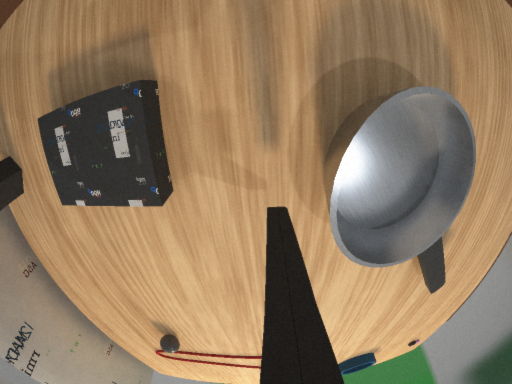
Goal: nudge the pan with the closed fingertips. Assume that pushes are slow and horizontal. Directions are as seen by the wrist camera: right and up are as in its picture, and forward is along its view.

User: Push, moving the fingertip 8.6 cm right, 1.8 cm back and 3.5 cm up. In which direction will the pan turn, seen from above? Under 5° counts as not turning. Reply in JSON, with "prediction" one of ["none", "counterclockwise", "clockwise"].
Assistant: {"prediction": "clockwise"}

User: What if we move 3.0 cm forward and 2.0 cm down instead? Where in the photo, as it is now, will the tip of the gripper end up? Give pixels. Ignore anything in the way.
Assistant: (271, 234)

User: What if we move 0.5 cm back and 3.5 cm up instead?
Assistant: (277, 143)

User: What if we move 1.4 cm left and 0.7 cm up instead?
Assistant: (250, 196)
